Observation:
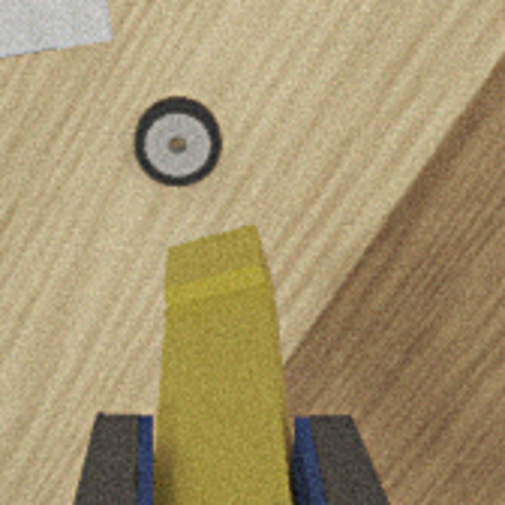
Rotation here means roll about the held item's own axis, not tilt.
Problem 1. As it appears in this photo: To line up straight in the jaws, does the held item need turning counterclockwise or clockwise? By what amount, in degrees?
clockwise, 18 degrees

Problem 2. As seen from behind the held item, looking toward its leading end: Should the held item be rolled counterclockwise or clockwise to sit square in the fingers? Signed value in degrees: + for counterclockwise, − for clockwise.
-18
